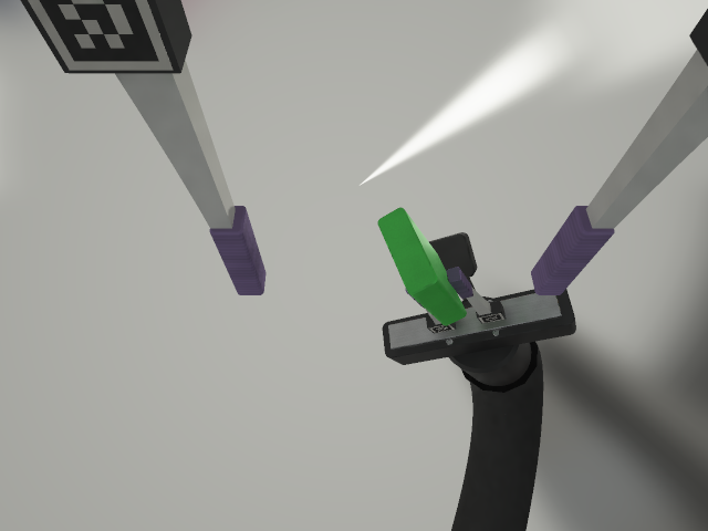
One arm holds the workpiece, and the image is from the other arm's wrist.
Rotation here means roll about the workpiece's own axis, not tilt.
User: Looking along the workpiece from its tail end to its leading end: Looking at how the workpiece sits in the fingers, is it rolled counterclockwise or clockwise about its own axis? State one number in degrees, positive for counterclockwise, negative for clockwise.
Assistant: -14.8

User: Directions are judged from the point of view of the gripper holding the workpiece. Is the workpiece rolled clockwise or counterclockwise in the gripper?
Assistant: Clockwise

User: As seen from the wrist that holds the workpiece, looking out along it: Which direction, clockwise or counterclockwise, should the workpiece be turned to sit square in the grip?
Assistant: Counterclockwise
